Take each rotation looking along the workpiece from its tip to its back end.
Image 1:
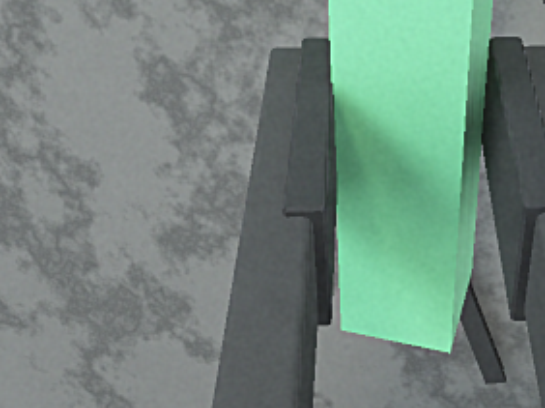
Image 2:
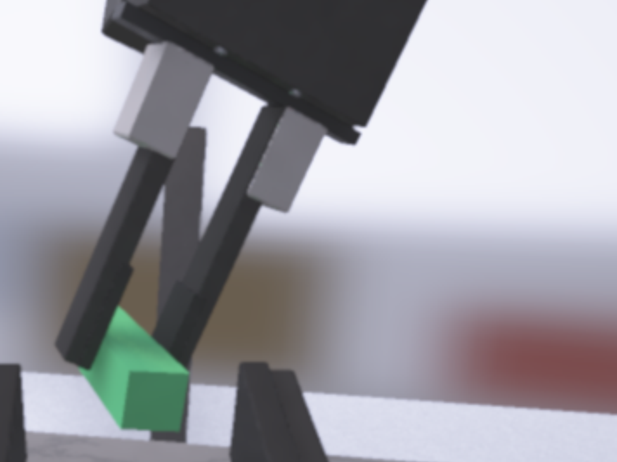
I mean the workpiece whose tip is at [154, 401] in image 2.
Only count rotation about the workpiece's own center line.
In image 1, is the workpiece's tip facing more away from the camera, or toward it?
away
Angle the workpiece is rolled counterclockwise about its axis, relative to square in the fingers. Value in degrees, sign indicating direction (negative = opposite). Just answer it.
16
